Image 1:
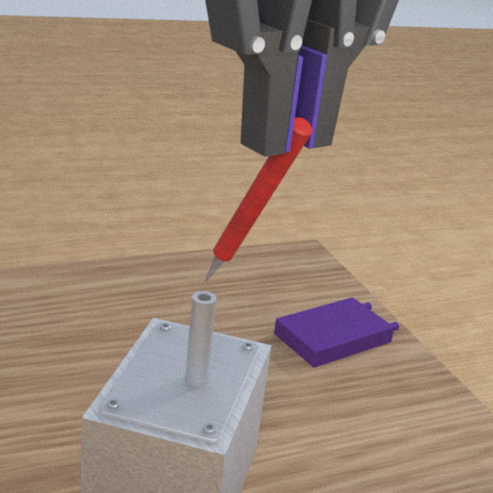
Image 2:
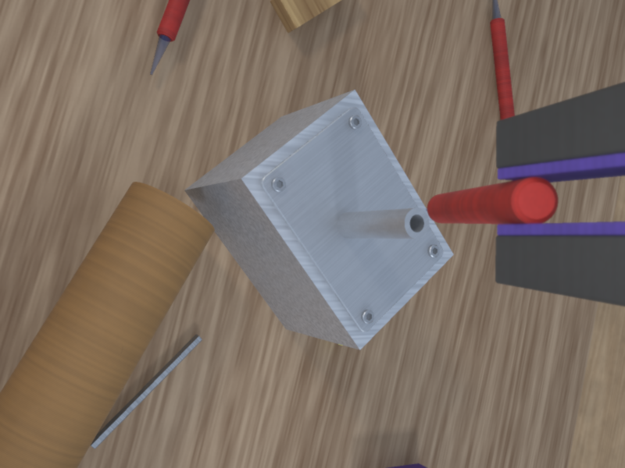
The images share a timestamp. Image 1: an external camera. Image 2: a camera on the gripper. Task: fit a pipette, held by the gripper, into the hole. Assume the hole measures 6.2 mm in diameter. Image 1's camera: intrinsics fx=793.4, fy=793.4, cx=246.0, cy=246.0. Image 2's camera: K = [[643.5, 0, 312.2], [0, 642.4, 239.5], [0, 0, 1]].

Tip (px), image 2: (427, 209)
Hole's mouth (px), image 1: (204, 297)
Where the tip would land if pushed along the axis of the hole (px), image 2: (404, 211)
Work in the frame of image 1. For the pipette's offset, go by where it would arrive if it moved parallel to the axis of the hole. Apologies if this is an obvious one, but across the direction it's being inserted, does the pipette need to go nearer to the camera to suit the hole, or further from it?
further
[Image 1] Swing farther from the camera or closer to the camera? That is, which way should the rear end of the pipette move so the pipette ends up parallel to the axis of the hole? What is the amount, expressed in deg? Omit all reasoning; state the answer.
21 degrees farther
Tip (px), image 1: (205, 280)
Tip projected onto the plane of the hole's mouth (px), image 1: (203, 305)
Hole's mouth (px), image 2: (417, 223)
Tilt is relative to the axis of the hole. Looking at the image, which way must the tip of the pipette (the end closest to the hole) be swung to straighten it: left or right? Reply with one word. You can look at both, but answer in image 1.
right
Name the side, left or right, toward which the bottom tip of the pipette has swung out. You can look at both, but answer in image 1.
left
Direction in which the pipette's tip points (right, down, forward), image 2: [-0.03, -0.03, 1.00]
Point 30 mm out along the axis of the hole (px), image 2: (479, 221)
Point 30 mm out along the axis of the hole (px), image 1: (210, 235)
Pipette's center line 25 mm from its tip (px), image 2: (446, 208)
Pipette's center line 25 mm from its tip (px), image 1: (228, 244)
